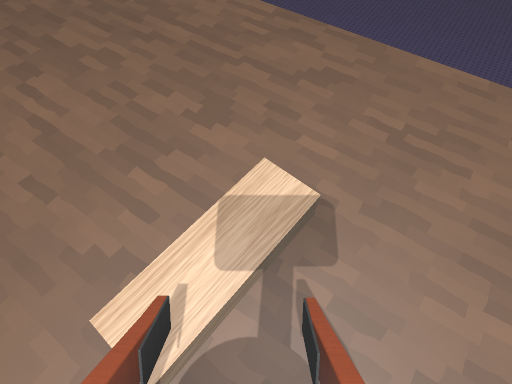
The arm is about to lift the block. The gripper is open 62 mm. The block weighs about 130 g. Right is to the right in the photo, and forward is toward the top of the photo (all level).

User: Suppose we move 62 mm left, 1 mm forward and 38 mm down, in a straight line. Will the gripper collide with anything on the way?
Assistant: Yes.
